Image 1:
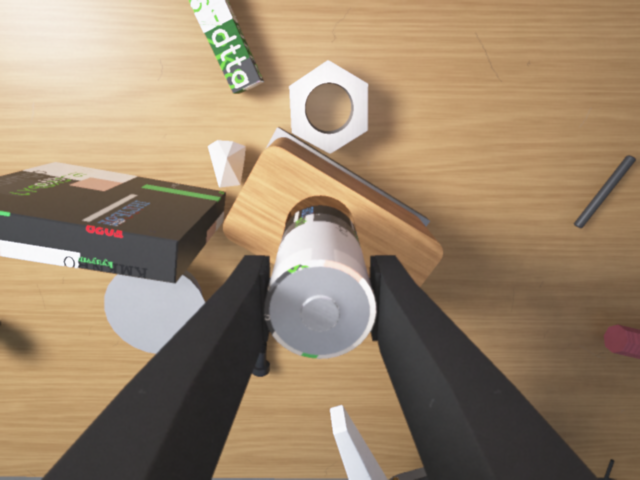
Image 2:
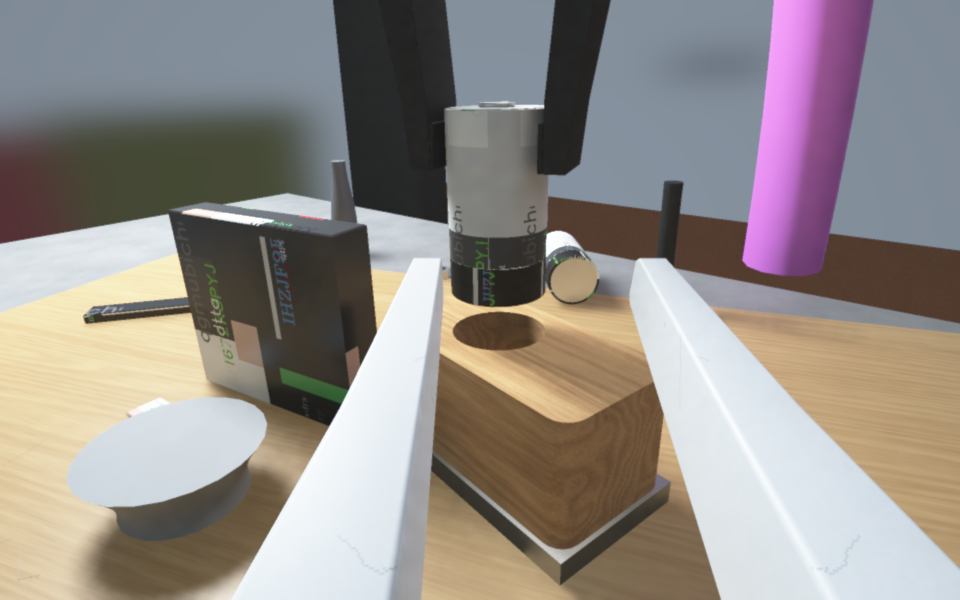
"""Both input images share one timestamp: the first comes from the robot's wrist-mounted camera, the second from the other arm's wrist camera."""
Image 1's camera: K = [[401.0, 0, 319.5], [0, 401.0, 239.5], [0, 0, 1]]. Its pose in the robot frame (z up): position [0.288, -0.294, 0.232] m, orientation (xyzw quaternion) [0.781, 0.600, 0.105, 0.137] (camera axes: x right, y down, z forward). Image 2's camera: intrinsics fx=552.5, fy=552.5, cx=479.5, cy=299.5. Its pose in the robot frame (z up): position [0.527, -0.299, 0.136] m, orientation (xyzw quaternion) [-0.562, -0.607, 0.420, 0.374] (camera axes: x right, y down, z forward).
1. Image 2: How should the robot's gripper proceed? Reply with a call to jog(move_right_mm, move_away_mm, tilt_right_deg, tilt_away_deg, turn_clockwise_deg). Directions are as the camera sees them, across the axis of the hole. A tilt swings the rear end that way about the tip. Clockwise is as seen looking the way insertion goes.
jog(0.1, 0.2, 0, 0, 0)
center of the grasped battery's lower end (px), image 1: (319, 241)
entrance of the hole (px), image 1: (320, 229)
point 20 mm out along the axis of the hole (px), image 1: (320, 244)
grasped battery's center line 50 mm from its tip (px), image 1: (319, 295)
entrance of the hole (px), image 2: (498, 329)
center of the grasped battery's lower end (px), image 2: (498, 290)
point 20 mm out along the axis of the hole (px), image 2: (498, 277)
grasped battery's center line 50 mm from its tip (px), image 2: (497, 143)
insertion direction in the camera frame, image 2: [0.02, 0.93, 0.37]
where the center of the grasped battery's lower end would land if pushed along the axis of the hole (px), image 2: (498, 329)
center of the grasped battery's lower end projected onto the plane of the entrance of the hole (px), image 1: (319, 230)
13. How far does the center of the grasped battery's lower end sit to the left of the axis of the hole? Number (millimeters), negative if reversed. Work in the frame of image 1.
+0.1
